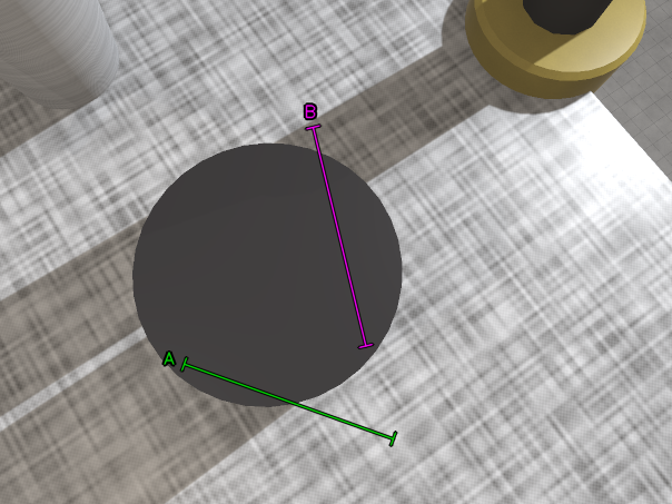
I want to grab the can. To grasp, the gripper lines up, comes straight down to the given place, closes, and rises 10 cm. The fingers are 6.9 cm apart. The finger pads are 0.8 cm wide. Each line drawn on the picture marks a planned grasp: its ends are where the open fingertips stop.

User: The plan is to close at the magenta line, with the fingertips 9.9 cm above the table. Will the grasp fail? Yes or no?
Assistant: Yes
